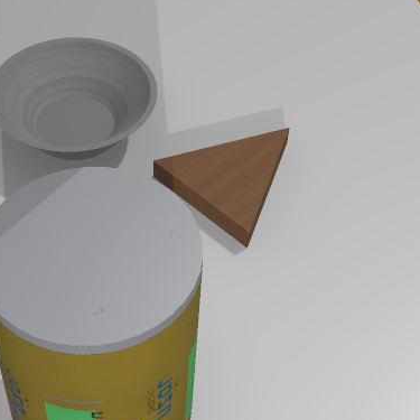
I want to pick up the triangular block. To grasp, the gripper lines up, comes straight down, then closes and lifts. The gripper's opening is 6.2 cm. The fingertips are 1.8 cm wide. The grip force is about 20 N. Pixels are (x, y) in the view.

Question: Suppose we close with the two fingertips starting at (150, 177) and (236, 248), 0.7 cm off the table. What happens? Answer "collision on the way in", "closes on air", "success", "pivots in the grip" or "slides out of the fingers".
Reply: collision on the way in
